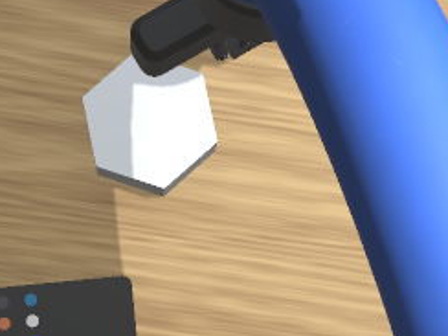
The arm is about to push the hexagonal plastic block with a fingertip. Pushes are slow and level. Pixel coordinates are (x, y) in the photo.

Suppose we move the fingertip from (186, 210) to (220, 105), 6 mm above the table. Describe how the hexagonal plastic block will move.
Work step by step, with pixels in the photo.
In the photo, it goes mostly up.
The center of mass is at (149, 124).
The push's line passes right of the center of mass.
Pushing up, right of the center of mass, turns it counterclockwise.
Answer: It slides, and turns counterclockwise by about 45° (seen from above).
